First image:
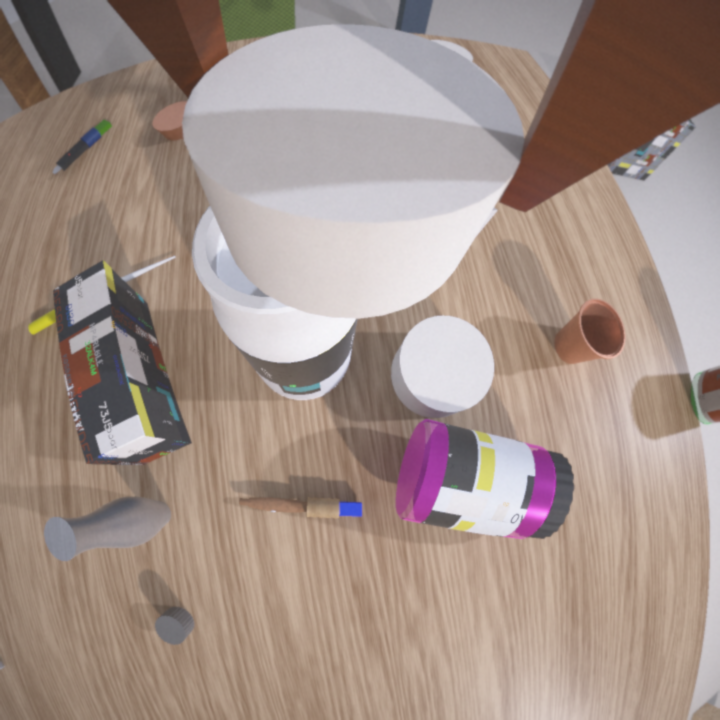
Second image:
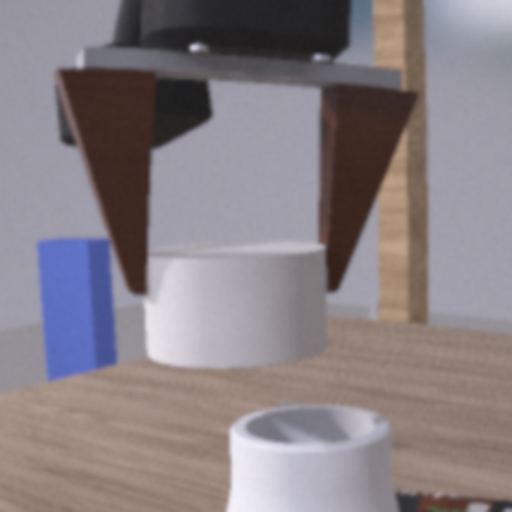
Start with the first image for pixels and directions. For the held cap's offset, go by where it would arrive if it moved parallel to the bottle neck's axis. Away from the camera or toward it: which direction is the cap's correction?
Away from the camera.
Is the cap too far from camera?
No
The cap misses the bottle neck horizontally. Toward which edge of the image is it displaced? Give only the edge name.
right
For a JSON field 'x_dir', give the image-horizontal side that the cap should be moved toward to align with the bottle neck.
left
